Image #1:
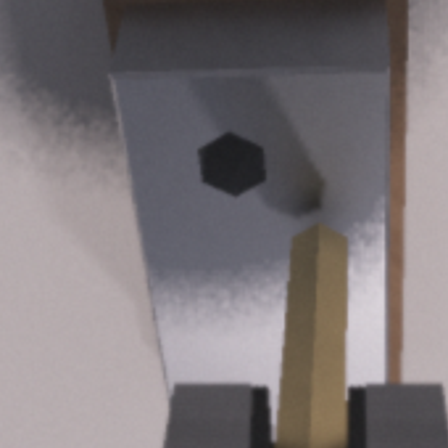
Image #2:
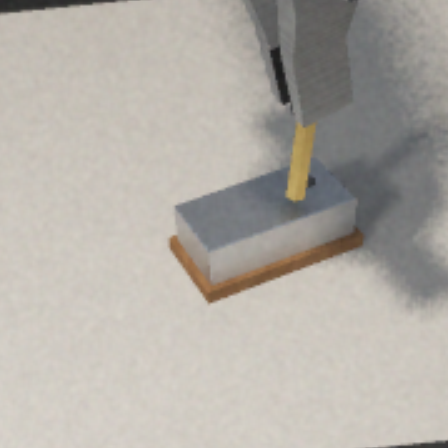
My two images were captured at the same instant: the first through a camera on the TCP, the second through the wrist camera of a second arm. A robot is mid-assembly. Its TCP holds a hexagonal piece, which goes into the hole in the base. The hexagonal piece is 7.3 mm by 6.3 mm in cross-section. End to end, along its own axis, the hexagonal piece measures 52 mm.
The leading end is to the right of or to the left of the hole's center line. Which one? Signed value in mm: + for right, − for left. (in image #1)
10.2
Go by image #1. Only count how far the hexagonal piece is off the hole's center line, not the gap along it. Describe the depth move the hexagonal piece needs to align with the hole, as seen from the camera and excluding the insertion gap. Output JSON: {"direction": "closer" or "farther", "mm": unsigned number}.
{"direction": "closer", "mm": 8.2}
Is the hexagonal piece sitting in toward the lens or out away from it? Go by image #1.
out
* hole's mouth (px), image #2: (305, 181)
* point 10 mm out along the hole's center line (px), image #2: (305, 158)
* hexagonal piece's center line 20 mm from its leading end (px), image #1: (315, 346)
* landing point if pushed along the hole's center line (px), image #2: (295, 203)
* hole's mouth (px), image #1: (232, 165)
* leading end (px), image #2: (295, 196)
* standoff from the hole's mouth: 3.1 mm
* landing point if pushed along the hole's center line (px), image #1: (319, 233)
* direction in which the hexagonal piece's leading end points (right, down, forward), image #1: [0.01, -0.63, 0.77]
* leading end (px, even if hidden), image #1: (319, 249)
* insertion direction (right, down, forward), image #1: [0.00, -0.74, 0.68]
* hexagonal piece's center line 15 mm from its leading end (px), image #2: (300, 158)
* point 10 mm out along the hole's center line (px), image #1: (227, 219)
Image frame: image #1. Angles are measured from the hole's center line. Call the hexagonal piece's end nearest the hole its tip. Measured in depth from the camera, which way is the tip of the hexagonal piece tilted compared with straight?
Away from the camera
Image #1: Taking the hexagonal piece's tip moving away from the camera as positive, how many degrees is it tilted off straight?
8°
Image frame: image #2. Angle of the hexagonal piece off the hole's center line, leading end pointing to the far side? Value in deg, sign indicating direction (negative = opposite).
-5
